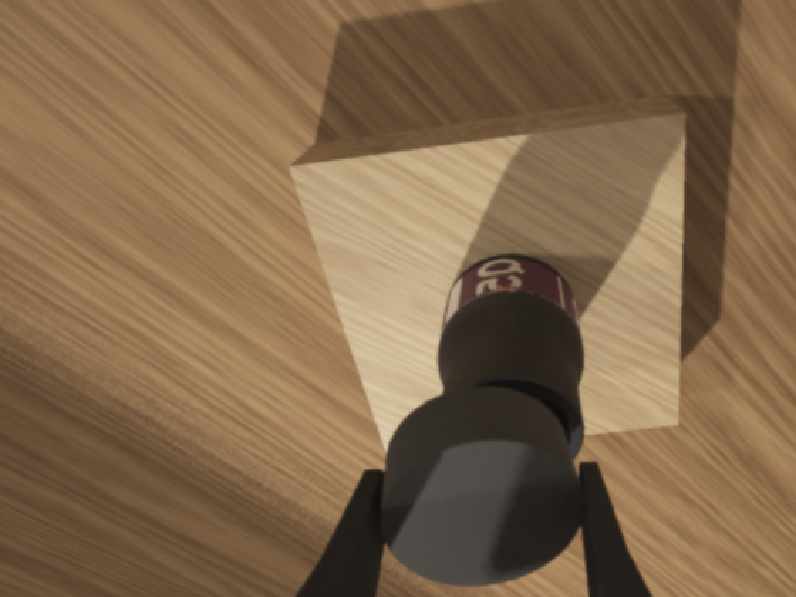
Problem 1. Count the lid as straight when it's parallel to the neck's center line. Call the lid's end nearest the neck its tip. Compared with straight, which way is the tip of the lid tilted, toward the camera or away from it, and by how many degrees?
Away from the camera, 2°
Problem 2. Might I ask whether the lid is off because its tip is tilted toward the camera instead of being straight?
No
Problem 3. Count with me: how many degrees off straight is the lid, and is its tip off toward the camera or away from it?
2 degrees, away from the camera.
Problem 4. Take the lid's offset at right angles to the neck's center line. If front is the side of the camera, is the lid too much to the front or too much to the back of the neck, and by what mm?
Too much to the front, 1.5 mm.
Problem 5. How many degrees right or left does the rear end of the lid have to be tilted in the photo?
7° left.
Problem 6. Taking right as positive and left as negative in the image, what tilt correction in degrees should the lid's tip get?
7°
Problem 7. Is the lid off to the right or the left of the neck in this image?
The left
